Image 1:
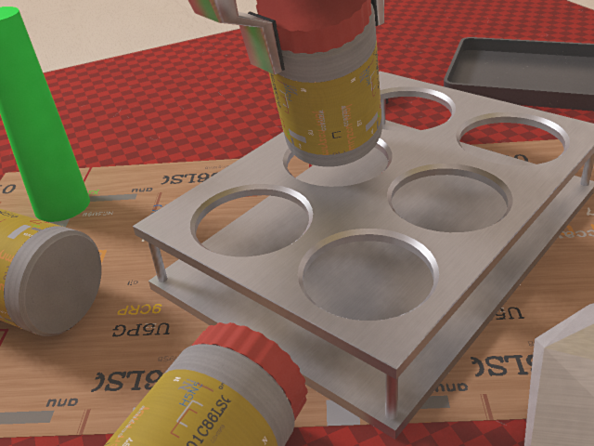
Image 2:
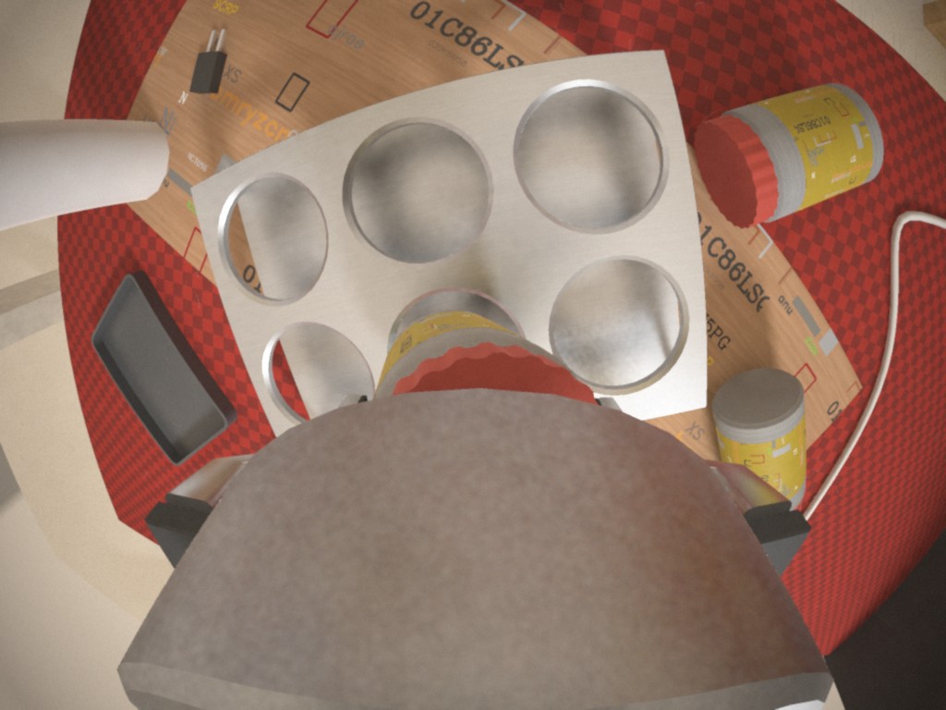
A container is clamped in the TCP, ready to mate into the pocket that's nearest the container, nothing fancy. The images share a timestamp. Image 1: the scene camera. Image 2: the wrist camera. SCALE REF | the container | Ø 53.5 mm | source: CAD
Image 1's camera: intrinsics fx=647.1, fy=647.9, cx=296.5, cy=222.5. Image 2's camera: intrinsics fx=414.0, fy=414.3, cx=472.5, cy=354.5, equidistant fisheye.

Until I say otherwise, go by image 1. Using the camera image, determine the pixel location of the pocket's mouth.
(337, 156)
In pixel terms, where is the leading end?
(333, 131)
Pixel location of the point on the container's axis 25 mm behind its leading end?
(328, 98)
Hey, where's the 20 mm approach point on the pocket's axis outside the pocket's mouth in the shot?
(335, 124)
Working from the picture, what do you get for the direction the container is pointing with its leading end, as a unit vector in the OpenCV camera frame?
[0.15, 0.58, 0.80]
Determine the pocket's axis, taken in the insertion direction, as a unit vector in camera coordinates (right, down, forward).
[0.08, 0.80, 0.59]
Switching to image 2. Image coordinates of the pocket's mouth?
(456, 358)
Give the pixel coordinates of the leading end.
(451, 377)
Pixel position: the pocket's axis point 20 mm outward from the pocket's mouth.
(449, 378)
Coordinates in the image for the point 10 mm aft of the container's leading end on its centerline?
(454, 383)
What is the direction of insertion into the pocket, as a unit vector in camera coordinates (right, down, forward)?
[0.10, -0.37, 0.92]
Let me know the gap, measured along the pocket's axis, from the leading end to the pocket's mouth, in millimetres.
15
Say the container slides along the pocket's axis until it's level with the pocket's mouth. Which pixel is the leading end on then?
(456, 362)
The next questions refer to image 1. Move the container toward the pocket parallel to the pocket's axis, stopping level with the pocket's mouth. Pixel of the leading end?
(334, 155)
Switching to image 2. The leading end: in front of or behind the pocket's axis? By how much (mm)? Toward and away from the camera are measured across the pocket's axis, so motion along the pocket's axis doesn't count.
2 mm behind
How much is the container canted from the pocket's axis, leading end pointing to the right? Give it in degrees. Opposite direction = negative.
-10
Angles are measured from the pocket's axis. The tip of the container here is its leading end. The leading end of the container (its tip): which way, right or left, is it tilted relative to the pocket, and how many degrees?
Left, 10°
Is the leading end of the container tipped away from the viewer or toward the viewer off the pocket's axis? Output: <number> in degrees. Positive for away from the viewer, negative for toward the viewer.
16
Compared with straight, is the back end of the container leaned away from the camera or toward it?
Toward the camera
